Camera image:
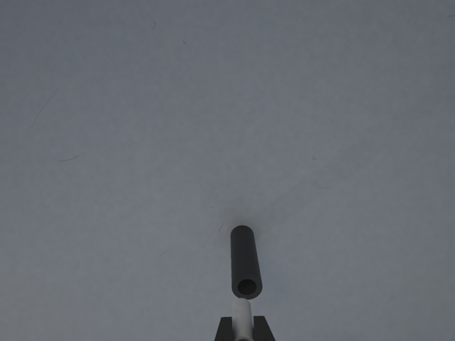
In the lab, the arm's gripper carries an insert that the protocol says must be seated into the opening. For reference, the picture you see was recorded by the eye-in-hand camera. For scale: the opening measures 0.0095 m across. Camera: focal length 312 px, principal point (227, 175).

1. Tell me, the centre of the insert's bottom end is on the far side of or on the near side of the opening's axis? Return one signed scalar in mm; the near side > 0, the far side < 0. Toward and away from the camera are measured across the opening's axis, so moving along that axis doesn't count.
+1
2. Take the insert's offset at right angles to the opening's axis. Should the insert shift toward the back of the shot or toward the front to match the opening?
Toward the back
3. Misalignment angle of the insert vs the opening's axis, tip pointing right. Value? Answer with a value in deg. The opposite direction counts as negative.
0
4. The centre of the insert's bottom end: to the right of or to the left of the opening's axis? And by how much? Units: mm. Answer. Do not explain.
4 mm left
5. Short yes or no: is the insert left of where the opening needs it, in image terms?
Yes
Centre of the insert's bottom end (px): (241, 305)
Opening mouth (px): (247, 287)
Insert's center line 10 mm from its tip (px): (242, 323)
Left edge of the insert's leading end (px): (231, 306)
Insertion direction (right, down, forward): [0.00, -0.31, 0.95]
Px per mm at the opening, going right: 2.0
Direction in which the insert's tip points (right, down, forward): [-0.01, -0.34, 0.94]
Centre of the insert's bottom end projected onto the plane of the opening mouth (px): (239, 285)
